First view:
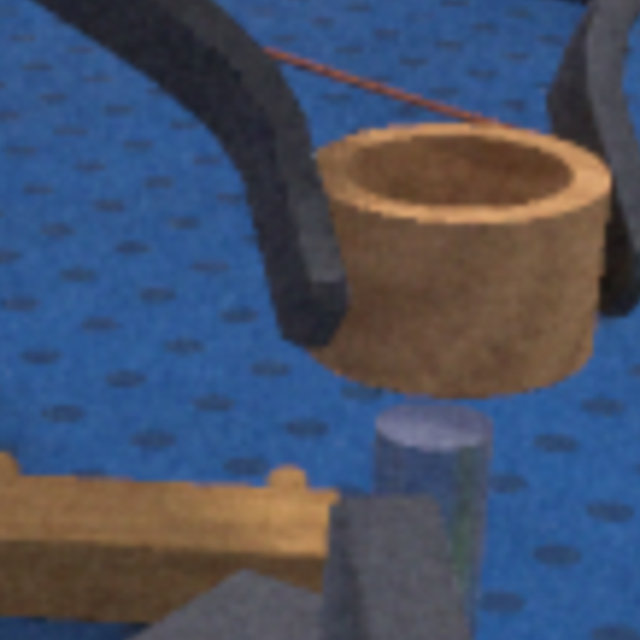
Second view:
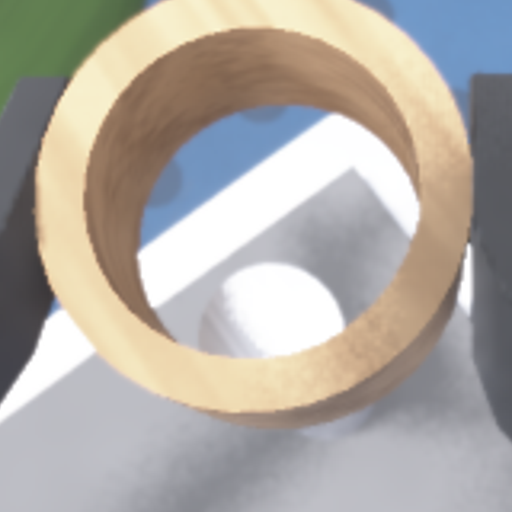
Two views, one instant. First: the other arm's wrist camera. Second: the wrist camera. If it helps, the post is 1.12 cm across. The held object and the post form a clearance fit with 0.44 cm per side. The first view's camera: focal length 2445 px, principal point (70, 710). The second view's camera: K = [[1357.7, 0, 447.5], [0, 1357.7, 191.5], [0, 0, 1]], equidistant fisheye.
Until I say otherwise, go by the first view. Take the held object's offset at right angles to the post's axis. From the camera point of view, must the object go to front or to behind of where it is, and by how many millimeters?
To behind, 5.7 mm
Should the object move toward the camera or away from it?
away
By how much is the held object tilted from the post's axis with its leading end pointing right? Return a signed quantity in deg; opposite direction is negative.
0
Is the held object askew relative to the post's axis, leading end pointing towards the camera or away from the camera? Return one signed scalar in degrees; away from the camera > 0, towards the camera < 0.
1
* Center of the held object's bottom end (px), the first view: (445, 341)
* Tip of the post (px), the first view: (434, 424)
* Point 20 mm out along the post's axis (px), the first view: (449, 220)
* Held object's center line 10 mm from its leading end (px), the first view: (453, 235)
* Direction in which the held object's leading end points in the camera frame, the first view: [0.01, 0.86, 0.52]
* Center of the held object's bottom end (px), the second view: (279, 242)
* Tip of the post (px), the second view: (270, 337)
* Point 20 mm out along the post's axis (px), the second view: (229, 298)
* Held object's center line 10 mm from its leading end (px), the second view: (261, 210)
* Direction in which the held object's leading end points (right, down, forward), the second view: [-0.01, 0.23, 0.97]
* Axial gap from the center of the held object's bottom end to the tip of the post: 10.7 mm
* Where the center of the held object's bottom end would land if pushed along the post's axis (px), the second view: (295, 268)
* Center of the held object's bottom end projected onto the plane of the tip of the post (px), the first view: (437, 449)
